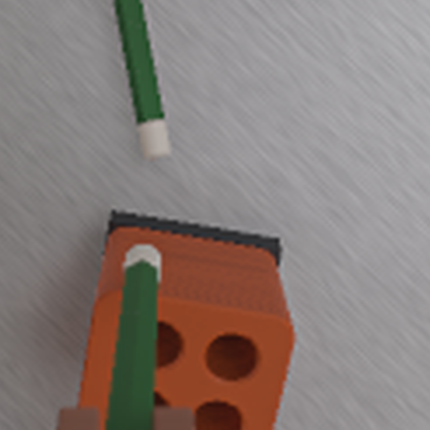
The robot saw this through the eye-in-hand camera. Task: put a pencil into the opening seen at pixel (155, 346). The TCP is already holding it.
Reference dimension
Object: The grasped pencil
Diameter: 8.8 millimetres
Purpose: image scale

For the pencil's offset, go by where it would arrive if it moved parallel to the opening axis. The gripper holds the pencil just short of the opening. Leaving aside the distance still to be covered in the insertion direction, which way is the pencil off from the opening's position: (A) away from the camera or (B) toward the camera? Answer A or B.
B
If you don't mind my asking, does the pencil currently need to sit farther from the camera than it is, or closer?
farther
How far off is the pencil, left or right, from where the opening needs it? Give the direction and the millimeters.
4.6 mm left
